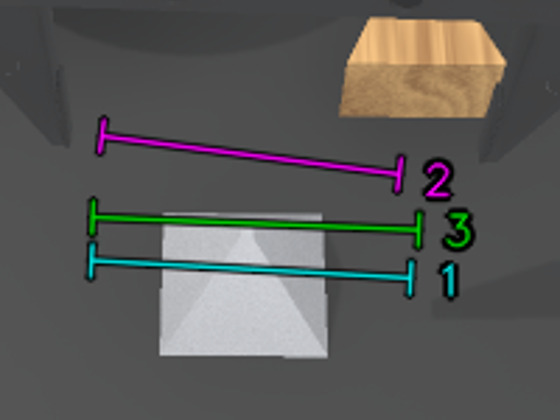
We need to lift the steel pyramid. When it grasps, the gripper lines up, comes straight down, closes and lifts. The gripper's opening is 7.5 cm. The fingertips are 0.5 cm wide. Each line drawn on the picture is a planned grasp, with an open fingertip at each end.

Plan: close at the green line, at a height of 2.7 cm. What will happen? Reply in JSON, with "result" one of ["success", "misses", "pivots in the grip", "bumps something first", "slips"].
{"result": "misses"}
